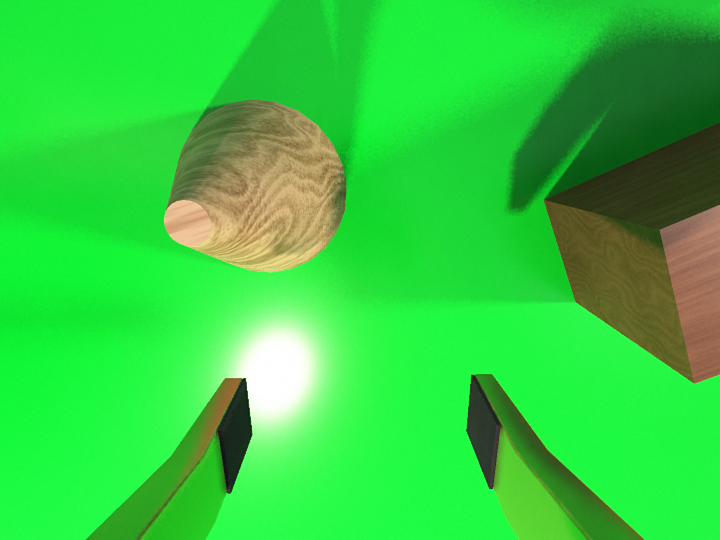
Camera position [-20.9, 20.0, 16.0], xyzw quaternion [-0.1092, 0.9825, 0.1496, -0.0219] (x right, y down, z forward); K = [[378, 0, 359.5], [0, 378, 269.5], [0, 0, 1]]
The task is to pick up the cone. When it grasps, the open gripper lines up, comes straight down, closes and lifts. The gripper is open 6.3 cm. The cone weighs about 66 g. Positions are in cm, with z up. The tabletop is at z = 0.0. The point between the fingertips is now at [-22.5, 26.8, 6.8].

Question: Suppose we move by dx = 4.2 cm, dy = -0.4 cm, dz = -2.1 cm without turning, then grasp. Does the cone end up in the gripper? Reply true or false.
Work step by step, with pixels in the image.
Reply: Open fingertips: [141, 332] and [331, 330]
Their height above the table: 4.6 cm
Way in: clear.
Between the pads: nothing. They close 1.5 cm to the side of it.
Answer: false

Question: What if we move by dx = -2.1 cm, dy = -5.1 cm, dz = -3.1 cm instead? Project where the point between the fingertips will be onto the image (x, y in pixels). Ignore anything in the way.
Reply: [454, 230]

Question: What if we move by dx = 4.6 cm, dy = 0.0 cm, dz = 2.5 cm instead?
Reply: [151, 440]

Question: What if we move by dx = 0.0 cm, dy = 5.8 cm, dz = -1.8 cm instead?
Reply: [324, 502]

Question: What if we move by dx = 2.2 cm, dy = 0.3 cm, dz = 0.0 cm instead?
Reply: [280, 400]

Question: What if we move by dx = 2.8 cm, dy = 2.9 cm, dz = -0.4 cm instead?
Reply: [252, 456]

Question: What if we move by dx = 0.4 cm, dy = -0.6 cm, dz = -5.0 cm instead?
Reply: [350, 313]

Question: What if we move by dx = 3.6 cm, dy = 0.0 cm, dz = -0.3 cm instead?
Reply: [239, 375]

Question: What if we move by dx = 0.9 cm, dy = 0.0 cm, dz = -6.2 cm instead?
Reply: [337, 311]
